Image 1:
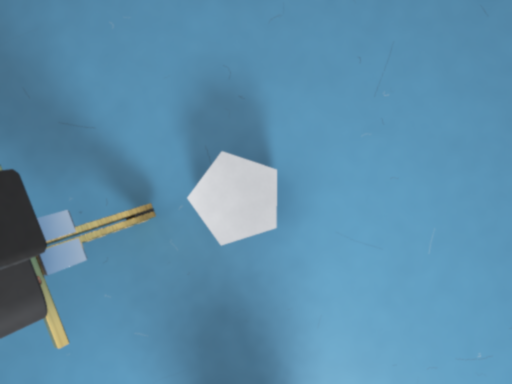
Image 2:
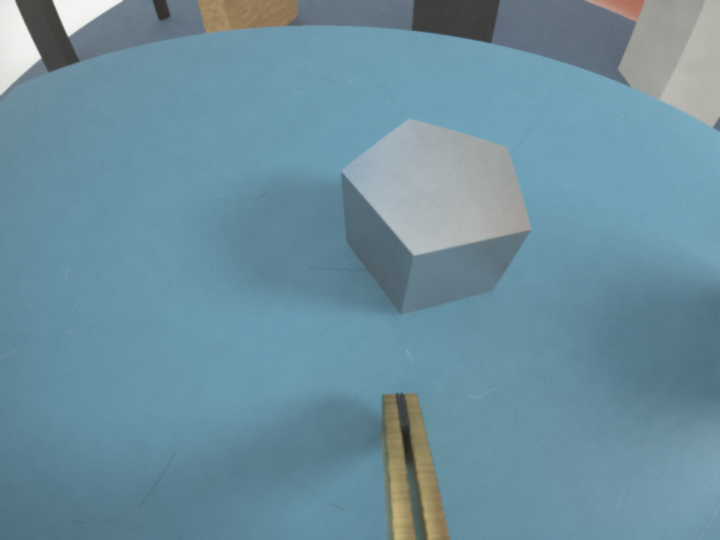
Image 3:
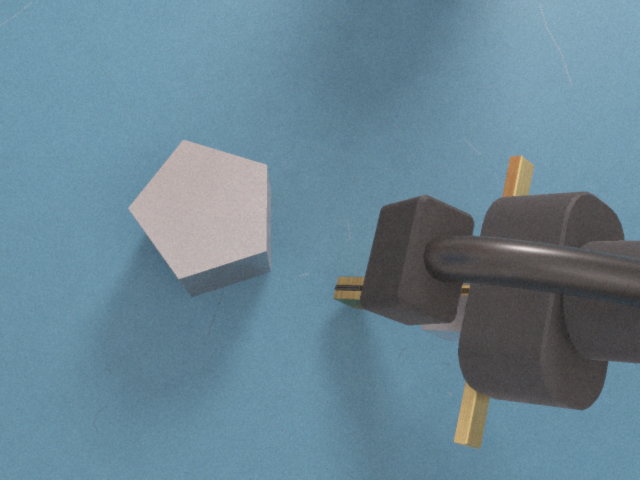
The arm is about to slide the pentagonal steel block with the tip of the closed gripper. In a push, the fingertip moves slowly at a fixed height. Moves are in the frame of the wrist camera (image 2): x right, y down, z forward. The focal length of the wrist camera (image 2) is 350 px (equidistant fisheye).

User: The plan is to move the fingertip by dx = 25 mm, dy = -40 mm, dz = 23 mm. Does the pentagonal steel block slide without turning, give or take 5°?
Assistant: No.
